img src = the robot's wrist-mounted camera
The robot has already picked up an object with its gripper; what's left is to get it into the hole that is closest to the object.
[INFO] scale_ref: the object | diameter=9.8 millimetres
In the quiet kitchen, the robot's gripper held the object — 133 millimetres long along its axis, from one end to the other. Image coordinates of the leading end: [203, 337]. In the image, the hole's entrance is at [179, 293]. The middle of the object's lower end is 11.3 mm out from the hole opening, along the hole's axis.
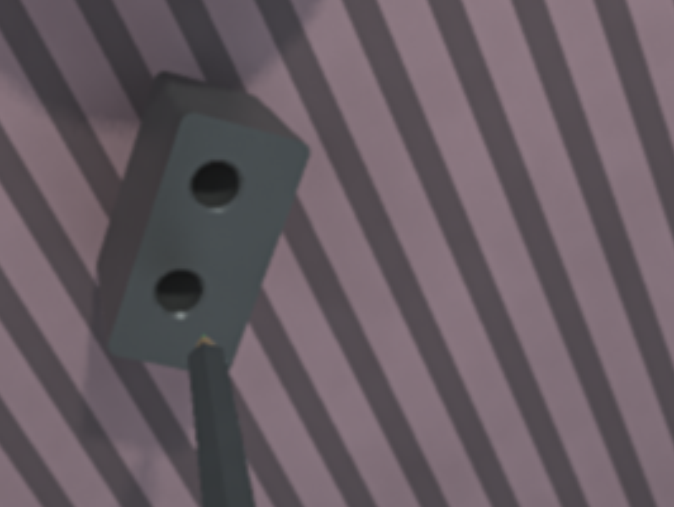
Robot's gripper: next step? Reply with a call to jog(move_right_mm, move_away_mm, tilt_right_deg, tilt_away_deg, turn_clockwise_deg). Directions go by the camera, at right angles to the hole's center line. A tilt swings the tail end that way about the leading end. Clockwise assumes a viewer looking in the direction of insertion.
jog(-2.0, -7.2, 5, 9, 0)

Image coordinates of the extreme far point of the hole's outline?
[186, 313]

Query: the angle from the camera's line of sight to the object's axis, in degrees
25°

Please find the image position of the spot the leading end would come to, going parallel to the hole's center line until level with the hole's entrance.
[195, 314]

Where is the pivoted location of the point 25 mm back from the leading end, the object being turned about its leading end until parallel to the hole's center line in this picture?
[226, 399]
